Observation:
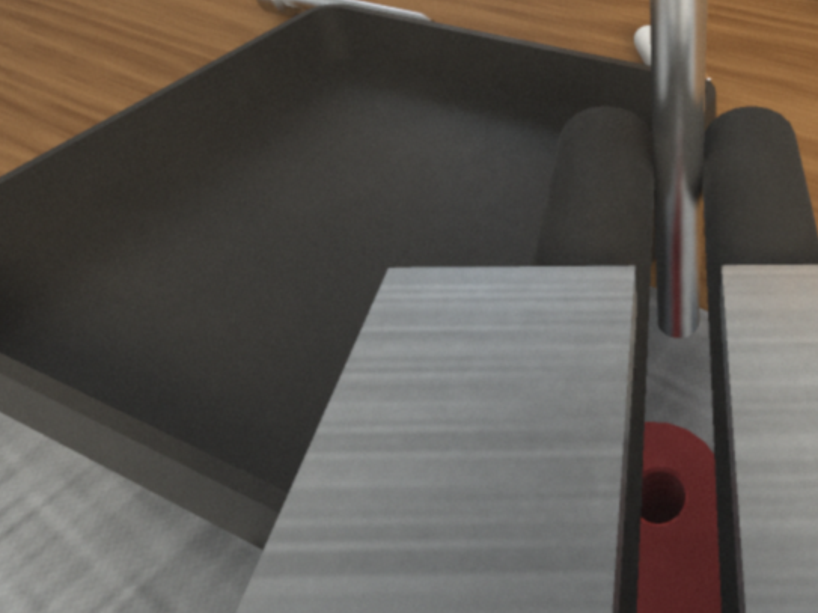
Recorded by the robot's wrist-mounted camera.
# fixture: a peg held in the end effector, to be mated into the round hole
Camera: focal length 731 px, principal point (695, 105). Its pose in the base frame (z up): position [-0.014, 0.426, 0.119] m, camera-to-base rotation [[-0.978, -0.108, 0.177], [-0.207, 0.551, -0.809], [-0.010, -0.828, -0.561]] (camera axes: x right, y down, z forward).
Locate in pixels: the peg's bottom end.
(678, 320)
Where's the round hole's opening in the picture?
(659, 495)
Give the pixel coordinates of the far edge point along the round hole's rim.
(658, 469)
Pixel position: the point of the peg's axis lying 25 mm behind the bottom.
(678, 196)
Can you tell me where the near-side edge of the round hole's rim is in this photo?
(660, 522)
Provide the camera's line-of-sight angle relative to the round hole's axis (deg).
28.0
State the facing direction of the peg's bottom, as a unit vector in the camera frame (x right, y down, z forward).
[-0.01, 0.83, 0.56]
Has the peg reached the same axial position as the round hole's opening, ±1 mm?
No
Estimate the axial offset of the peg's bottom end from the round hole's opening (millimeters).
3.9
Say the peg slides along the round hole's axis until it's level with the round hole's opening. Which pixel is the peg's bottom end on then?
(679, 337)
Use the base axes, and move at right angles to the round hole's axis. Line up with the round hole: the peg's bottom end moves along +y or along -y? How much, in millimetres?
24.2 mm +y
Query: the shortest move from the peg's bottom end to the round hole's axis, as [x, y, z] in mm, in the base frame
[-3.0, 24.2, 0.0]
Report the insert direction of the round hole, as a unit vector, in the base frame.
[0.00, 0.00, -1.00]
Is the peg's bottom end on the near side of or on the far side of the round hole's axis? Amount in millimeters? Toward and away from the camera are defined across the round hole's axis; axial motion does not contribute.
24.1 mm to the far side
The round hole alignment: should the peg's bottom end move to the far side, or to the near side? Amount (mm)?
24.1 mm to the near side
